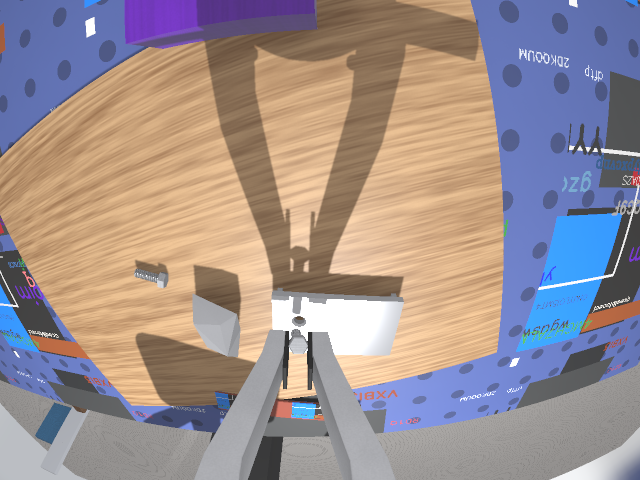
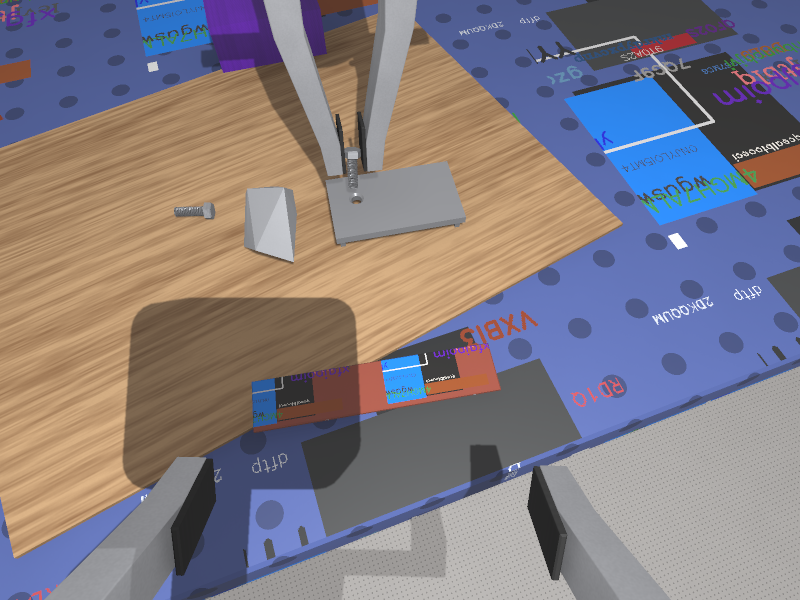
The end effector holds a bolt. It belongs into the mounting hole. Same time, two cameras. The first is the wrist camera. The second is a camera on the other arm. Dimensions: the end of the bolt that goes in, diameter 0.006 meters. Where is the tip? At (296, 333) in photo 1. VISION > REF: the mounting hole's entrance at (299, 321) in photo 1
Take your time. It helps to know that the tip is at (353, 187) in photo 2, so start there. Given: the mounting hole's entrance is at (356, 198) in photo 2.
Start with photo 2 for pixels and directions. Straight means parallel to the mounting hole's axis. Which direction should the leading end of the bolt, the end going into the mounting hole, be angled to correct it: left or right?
right
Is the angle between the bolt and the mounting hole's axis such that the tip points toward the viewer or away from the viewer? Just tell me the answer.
Toward
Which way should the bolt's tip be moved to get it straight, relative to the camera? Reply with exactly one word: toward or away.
away
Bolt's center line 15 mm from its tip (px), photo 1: (297, 341)
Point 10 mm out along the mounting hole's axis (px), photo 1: (297, 332)
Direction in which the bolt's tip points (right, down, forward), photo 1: [-0.13, -0.01, 0.99]
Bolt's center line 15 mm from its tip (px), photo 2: (352, 161)
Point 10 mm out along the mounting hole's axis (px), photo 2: (354, 186)
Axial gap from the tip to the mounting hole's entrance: 10 mm
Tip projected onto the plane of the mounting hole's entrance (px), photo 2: (354, 199)
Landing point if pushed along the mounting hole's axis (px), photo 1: (297, 321)
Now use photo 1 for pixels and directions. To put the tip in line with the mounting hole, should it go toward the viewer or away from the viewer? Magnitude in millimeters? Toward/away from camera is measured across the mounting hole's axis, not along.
0 mm
